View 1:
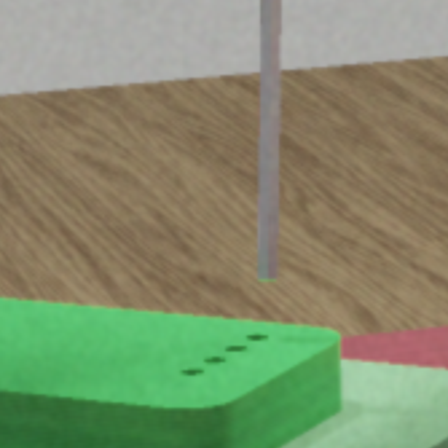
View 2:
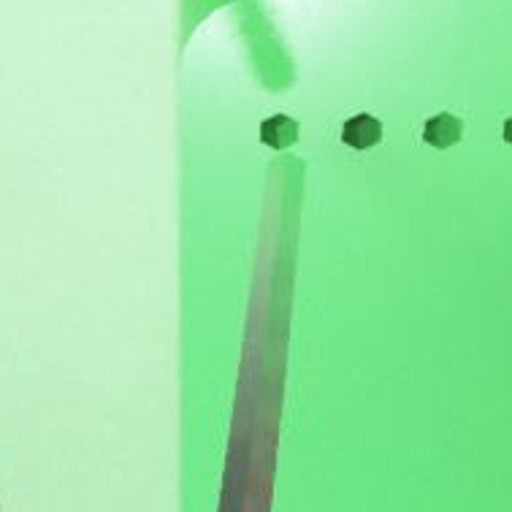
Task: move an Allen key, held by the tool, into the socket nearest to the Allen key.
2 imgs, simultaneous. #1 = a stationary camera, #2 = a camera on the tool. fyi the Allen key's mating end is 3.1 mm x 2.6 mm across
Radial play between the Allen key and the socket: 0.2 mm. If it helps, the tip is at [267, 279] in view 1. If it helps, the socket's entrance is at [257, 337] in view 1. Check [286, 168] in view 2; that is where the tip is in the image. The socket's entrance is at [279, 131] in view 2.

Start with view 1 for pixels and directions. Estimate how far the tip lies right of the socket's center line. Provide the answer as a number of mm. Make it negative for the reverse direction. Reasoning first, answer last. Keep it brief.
Tip at [267, 279], socket at [257, 337]
Gap along the axis ≈ 8.1 mm
Pushed straight in, it lands at [269, 338]
Its miss has a component of 12.7 px right
Scale that way ≈ 7.45 px/mm
Offset = 12.7 / 7.45 = 1.7 mm
Answer: 1.7
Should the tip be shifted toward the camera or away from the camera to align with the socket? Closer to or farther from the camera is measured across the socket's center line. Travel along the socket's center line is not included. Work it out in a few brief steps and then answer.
View 1: tip at [267, 279], socket at [257, 337]
View 2: tip at [286, 168], socket at [279, 131]
Let g be the gap along the axis, d the offset away from view 1's camera, and s the offset to the right in view 1
s ≈ 1.7 mm
In view 1 it looks 7.6 mm out along the axis: 0.97 g + 0.25 d = 7.6
In view 2 it looks 0.2 mm across the axis (right is positive): -0.94 d - 0.35 s = 0.2
Solving: g = 8.1 mm, d = -0.8 mm
Answer: Away
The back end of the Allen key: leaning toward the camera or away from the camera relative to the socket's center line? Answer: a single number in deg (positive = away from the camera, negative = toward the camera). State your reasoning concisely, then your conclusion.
Tip at [267, 279]
30 mm back along its center line: [270, 49]
If it were straight, that would be at [257, 53]
The difference has a component of 4.5 px away from the camera
At about 1.42 px/mm, that's 4.5 / 1.42 = 3.2 mm
Its back end leans asin(3.2 / 30) = 6° that way, so its tip points toward the camera
Answer: 6
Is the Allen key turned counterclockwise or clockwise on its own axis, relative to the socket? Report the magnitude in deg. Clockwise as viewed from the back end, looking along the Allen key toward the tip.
0 deg
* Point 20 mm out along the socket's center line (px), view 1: [250, 189]
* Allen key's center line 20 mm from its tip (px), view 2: [264, 355]
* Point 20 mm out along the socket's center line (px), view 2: [297, 296]
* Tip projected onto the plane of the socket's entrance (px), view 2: [280, 109]
